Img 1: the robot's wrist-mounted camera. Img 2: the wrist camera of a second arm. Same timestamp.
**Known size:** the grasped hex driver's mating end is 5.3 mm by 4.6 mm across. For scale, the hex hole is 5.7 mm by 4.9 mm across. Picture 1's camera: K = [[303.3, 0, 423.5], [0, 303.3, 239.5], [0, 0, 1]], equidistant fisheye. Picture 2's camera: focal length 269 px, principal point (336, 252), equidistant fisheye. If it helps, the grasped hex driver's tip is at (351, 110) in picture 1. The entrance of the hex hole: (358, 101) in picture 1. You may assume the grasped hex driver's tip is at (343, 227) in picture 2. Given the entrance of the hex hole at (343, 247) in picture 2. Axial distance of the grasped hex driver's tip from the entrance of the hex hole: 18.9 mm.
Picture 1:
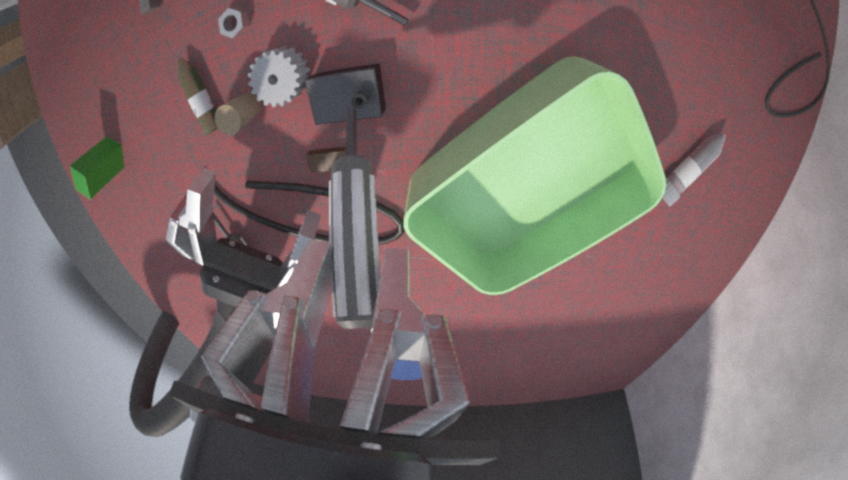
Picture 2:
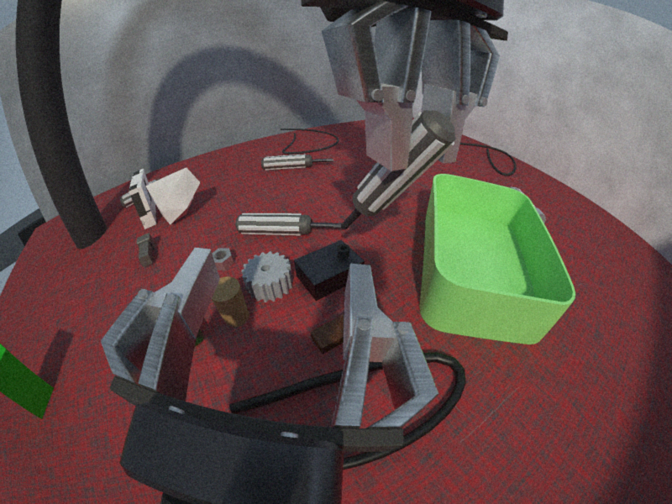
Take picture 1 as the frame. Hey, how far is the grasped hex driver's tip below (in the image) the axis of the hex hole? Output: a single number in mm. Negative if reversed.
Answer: -1
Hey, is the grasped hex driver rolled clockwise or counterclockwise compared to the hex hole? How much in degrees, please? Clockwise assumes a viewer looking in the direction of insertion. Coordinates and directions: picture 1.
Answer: Unclear from this view: somewhere between 23° clockwise and 6° counterclockwise. I'd look again from closer, or from another side.
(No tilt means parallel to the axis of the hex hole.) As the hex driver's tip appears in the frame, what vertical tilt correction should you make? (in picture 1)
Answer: Tip tilted down
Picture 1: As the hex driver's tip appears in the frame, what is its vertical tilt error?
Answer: Tip tilted up
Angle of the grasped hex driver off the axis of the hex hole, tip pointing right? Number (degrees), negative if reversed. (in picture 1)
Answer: -8
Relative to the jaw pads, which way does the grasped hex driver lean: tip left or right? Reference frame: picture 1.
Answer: left
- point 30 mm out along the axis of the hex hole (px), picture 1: (345, 118)
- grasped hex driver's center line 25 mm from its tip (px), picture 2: (359, 210)
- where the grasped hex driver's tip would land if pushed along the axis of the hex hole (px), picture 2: (343, 247)
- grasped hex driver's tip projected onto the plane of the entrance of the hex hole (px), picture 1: (359, 100)
